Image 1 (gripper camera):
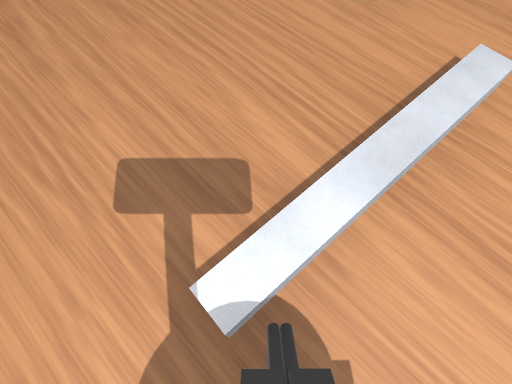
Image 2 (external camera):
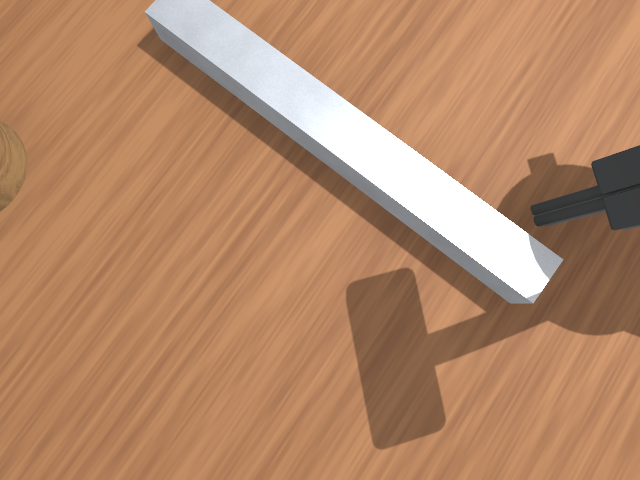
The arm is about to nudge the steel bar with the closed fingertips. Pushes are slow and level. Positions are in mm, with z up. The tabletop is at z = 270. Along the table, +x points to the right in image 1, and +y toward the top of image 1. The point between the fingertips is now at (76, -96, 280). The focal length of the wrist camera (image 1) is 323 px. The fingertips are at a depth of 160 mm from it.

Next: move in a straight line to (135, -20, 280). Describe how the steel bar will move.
It slides along with almost no turn.

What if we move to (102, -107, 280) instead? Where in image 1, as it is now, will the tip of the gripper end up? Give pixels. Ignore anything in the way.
(336, 368)

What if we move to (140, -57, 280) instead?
(394, 265)

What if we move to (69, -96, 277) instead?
(266, 343)

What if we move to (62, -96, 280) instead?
(252, 342)
